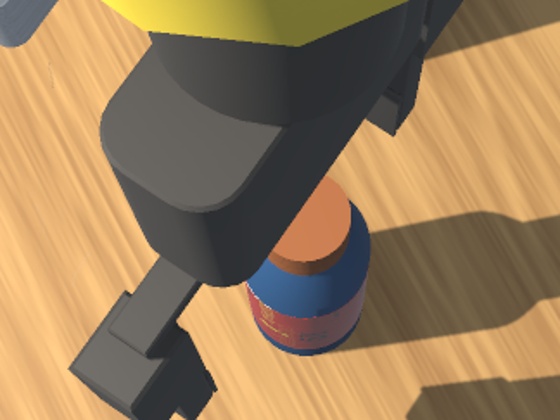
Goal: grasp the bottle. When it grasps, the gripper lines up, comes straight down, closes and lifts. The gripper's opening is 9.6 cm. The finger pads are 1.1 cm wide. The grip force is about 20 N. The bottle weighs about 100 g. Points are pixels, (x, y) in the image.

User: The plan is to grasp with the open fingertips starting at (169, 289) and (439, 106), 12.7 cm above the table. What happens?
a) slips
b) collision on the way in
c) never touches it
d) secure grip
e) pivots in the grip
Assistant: c
